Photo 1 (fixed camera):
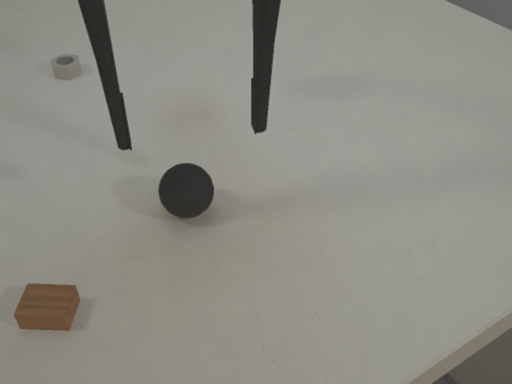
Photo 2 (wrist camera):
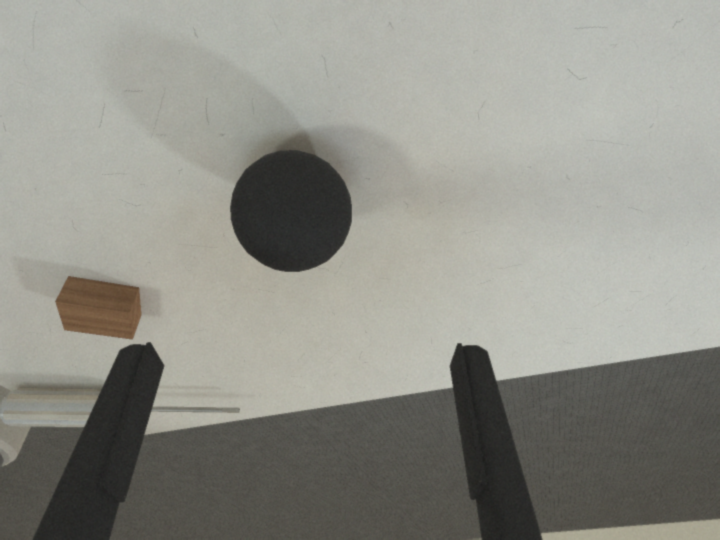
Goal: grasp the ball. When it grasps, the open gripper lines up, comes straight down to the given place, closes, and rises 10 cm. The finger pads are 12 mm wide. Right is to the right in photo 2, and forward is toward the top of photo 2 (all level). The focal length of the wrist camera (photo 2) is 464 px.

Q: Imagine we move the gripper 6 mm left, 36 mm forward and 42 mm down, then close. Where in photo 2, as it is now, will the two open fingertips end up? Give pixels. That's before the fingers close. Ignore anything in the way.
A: (134, 137) and (428, 142)

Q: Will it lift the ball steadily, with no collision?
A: No.
